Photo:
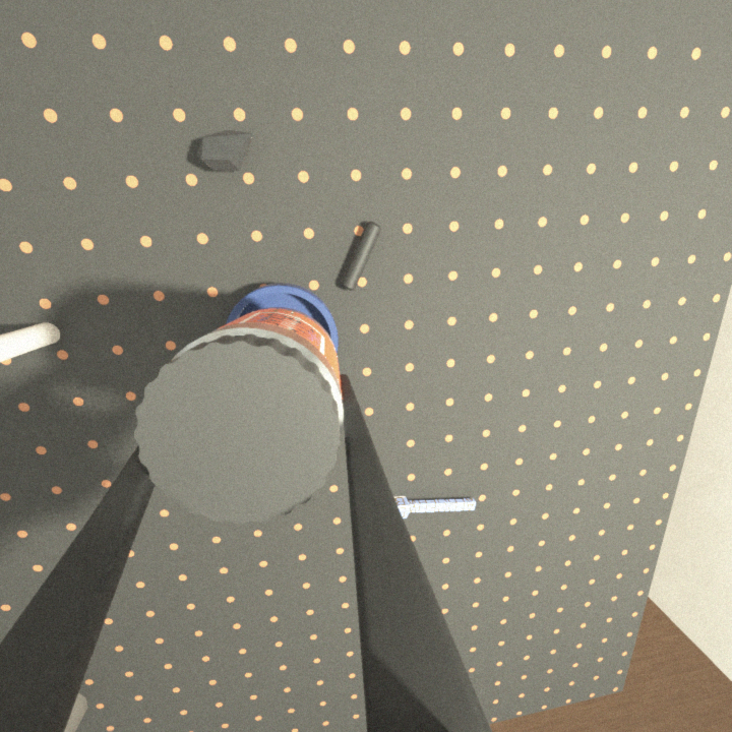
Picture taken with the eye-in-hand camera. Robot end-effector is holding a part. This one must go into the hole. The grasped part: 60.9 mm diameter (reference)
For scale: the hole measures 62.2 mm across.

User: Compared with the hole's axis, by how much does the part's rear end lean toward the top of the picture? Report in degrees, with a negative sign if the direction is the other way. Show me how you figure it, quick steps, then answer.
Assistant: Leading end at (280, 364)
50 mm back along its center line: (263, 395)
If it were straight, that would be at (271, 401)
The difference has a component of 6.9 px toward the top of the picture
At about 2.33 px/mm, that's 6.9 / 2.33 = 3.0 mm
Its rear end leans asin(3.0 / 50) = 3° that way, so its leading end points toward the bottom of the picture
Answer: 3
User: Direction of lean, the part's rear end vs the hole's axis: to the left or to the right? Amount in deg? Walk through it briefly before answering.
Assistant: Leading end at (280, 364)
50 mm back along its center line: (263, 395)
If it were straight, that would be at (271, 401)
The difference has a component of 6.9 px to the left
At about 2.59 px/mm, that's 6.9 / 2.59 = 2.7 mm
Its rear end leans asin(2.7 / 50) = 3° that way, so its leading end points to the right
Answer: 3° left
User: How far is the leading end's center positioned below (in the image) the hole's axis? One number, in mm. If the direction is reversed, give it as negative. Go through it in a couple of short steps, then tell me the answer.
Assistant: Leading end at (280, 364), hole at (282, 342)
Gap along the axis ≈ 39.9 mm
Pushed straight in, it lands at (284, 345)
Its miss has a component of 3.2 px toward the bottom of the picture
Scale that way ≈ 1.53 px/mm
Offset = 3.2 / 1.53 = 2.1 mm
Answer: 2.1
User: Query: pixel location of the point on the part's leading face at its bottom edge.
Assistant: (283, 413)
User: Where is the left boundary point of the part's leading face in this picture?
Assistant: (225, 366)
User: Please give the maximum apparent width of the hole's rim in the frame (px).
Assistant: 101
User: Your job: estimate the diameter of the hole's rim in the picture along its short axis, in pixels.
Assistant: 94
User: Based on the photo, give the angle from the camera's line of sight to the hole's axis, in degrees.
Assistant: 14
